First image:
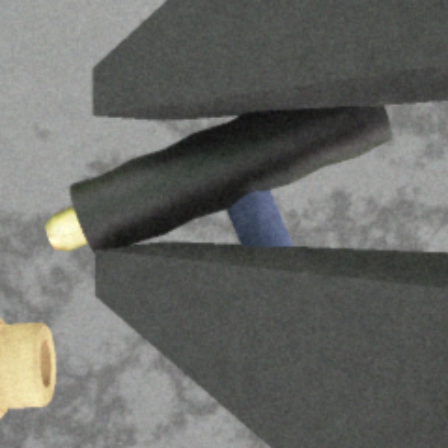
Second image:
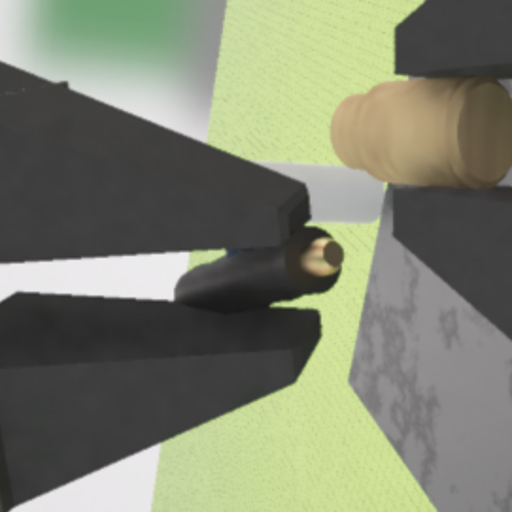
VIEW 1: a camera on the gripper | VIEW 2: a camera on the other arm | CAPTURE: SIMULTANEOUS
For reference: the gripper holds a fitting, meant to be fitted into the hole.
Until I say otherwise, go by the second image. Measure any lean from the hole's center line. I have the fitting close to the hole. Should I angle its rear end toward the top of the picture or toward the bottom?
Top
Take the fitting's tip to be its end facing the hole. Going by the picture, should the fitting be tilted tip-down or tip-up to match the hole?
tip-down
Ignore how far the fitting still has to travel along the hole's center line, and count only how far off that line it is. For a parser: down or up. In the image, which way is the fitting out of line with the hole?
down
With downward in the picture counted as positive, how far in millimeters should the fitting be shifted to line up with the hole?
-18 mm
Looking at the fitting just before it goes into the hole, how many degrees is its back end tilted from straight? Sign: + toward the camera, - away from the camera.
-4°
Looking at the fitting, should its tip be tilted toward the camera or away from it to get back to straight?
away
